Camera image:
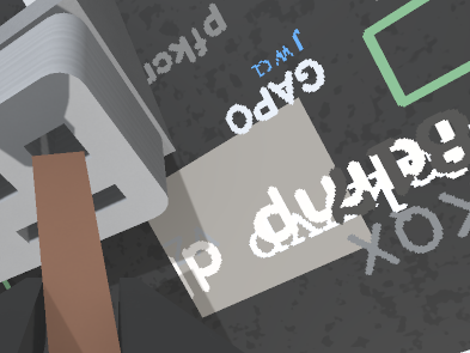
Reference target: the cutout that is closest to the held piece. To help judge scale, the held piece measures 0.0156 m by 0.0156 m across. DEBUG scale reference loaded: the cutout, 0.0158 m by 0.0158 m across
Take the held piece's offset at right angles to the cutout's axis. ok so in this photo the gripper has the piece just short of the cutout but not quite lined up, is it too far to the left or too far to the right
too far to the right

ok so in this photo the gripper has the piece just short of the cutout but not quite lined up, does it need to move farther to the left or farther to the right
farther to the left

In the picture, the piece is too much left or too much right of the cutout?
Too much right

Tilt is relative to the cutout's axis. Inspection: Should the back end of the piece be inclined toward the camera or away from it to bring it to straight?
The back end should be inclined 4° away from the camera.

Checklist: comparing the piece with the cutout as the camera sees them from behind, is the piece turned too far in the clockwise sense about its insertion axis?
Yes

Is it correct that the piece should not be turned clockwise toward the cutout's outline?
Yes

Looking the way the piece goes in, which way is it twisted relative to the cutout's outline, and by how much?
Clockwise, 33°

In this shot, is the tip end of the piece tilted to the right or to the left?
It's tilted to the left.

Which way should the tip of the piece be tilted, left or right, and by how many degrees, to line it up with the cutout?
Right, 7 degrees
